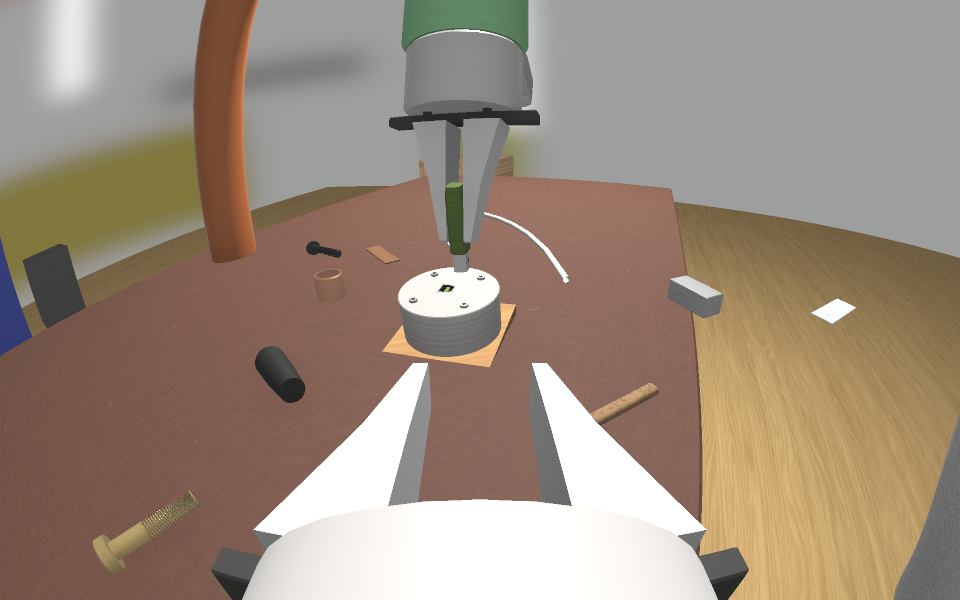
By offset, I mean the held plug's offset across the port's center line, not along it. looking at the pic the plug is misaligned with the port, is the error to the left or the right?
to the right

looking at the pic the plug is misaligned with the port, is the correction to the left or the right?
to the left

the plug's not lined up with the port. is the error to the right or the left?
to the right
